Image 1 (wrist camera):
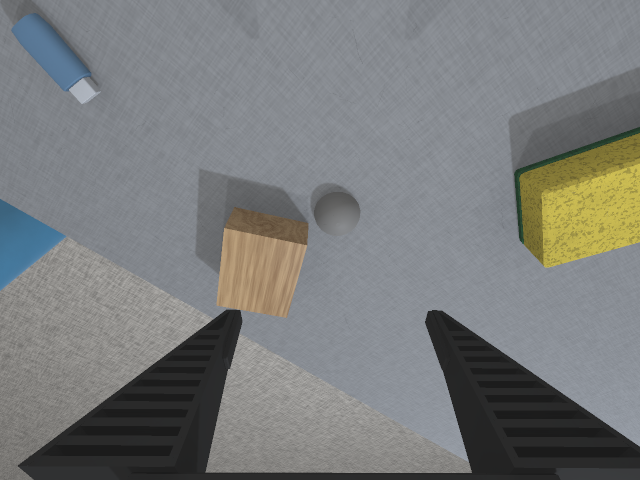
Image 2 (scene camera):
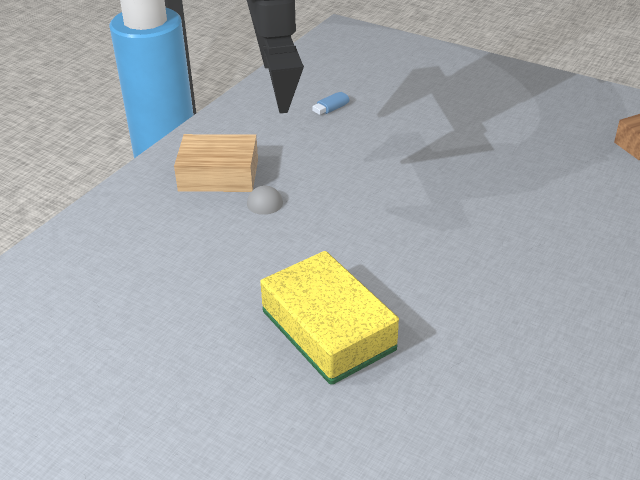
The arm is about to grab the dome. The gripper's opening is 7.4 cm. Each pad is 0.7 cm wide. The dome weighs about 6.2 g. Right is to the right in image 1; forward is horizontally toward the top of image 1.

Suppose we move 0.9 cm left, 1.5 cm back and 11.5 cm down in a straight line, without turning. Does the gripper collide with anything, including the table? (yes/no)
yes
